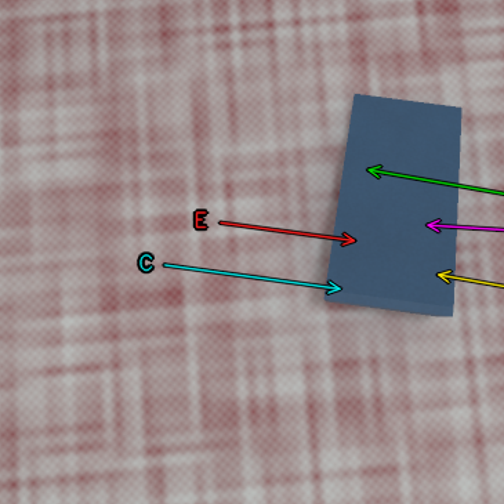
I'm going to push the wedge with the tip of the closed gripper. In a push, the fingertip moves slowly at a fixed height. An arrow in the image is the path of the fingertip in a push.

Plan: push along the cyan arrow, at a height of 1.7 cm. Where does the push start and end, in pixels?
From [164, 265] to [339, 288]

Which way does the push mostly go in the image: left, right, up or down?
right

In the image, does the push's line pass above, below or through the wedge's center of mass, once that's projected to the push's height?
Below it

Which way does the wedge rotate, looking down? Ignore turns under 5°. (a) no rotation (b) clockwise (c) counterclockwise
c
